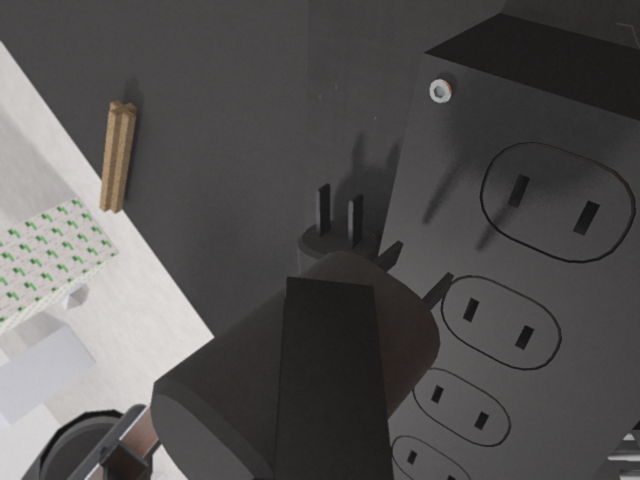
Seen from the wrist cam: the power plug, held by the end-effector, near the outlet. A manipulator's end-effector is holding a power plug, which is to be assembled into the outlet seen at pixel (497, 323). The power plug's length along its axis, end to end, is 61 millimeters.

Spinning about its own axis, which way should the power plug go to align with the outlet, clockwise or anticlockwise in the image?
It should go anticlockwise.
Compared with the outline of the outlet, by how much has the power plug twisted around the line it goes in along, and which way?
Clockwise, 5°.
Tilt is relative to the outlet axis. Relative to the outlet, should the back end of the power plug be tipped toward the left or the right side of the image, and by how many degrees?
Toward the right side, 4 degrees
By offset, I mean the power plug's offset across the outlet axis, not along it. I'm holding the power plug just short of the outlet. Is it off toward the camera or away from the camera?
It's off toward the camera.
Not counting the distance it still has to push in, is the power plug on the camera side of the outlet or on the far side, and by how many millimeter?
On the camera side, 7.1 mm.
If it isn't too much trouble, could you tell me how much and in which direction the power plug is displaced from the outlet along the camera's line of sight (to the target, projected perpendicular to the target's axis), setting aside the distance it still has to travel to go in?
7.1 mm toward the camera
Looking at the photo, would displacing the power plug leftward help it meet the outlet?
No
